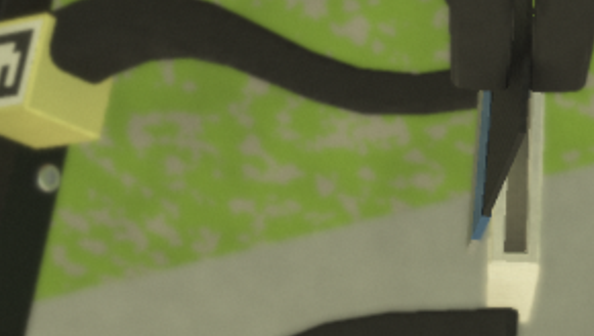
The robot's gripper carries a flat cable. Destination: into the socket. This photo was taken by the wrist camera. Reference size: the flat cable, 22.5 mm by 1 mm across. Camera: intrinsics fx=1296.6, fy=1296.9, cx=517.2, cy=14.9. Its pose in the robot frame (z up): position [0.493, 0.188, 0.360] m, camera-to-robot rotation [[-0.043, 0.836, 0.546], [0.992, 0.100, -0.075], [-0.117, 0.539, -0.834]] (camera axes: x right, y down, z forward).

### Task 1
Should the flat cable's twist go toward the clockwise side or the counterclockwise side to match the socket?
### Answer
counterclockwise
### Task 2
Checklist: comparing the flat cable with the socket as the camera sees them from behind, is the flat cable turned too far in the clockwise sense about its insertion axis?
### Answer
Yes
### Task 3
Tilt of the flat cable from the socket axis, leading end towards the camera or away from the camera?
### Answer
Towards
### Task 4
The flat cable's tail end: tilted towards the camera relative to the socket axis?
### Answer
No
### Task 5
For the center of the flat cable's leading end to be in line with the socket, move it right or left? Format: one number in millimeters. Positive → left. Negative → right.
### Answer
-4.5
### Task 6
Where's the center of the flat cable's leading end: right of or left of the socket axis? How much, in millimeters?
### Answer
4.5 mm left
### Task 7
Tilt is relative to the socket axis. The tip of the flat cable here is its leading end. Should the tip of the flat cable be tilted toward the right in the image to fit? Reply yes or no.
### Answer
yes
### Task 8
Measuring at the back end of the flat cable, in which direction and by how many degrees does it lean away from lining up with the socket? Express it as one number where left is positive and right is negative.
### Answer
-9°
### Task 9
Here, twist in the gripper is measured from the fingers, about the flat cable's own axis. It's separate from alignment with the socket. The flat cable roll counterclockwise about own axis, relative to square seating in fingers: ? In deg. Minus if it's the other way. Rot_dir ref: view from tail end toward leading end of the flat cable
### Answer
-2
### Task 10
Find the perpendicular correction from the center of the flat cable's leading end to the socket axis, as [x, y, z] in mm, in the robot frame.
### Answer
[-1.2, 4.4, -2.4]
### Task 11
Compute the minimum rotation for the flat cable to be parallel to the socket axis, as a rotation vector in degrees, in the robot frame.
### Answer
[5, 9, 7]
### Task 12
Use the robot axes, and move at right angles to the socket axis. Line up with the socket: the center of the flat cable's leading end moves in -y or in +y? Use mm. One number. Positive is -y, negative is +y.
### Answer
-4.4
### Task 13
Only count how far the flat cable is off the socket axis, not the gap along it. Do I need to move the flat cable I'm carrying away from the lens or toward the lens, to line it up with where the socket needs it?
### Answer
I need to move it away from the lens.
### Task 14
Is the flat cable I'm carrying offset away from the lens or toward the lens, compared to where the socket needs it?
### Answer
It's offset toward the lens.
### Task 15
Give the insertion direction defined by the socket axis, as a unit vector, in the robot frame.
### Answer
[0.85, -0.06, -0.52]
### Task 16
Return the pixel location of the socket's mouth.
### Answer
[518, 147]
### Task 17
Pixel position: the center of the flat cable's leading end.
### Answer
[477, 159]
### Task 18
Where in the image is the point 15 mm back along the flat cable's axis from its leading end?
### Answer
[502, 95]
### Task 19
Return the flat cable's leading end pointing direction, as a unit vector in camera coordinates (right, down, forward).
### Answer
[-0.19, 0.53, 0.83]
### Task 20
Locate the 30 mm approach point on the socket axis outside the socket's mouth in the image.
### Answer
[530, 40]
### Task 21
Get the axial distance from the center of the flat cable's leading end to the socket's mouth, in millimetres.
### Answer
1.8
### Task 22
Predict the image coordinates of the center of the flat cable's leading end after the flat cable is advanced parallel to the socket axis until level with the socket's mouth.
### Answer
[477, 164]
